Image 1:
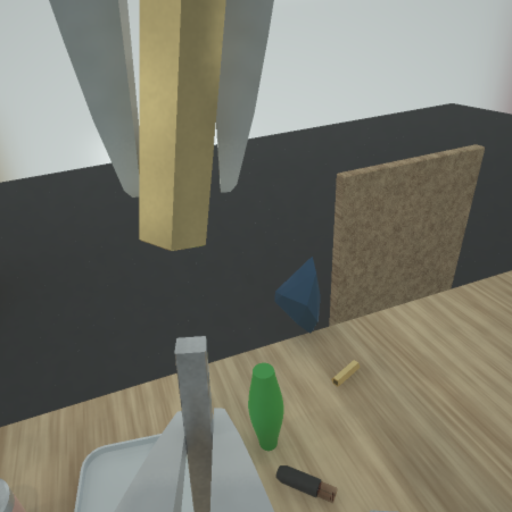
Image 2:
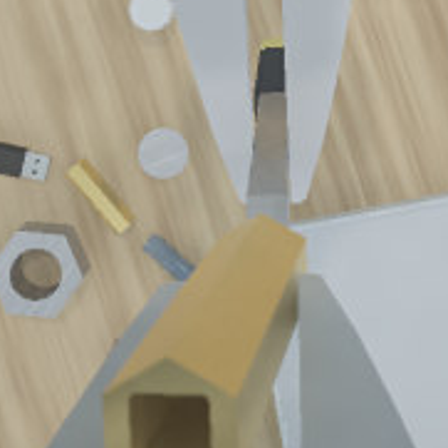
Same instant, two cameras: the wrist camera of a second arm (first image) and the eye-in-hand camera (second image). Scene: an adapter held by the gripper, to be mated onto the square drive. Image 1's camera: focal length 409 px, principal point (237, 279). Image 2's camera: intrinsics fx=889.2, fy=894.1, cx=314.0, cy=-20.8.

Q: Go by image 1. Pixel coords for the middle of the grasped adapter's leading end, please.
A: (174, 236)
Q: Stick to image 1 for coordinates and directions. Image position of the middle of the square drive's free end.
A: (190, 344)
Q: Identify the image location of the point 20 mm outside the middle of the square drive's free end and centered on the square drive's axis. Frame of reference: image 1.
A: (181, 254)
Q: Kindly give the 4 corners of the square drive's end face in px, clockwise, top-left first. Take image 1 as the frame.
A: (176, 338), (206, 336), (205, 351), (174, 354)
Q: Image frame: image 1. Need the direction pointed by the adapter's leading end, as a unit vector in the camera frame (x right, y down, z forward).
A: [-0.11, 0.87, 0.48]
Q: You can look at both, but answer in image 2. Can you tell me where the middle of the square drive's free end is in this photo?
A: (267, 215)
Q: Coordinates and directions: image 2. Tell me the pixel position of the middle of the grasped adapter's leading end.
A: (263, 263)
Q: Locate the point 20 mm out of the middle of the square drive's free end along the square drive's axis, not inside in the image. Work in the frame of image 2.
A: (263, 278)
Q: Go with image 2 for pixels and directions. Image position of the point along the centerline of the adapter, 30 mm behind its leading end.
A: (200, 379)
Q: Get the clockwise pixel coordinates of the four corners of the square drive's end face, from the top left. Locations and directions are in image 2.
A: (245, 196), (287, 193), (289, 233), (248, 236)
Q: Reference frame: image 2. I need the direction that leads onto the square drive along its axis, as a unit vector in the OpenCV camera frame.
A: [-0.02, -0.15, 0.99]
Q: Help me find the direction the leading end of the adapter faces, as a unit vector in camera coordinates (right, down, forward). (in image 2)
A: [0.13, -0.03, 0.99]
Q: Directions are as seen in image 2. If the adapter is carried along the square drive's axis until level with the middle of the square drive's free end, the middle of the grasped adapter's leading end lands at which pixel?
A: (269, 186)
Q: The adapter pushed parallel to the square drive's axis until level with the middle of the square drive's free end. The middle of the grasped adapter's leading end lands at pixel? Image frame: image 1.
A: (187, 356)
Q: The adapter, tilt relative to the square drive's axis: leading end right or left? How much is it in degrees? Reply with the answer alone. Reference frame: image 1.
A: left, 8 degrees
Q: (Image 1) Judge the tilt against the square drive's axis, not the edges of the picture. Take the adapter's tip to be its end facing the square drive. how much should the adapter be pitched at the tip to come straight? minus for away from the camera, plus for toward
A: +8°
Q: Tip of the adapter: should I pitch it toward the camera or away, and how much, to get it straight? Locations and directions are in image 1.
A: Toward, 8°
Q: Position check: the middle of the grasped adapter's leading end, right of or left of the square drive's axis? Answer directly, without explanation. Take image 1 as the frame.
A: left
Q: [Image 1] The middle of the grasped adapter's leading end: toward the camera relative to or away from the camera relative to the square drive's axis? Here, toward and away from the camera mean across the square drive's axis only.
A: toward
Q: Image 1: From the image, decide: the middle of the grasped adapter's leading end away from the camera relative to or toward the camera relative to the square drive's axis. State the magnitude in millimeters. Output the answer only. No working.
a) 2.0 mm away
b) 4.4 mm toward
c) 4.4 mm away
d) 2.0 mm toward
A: b
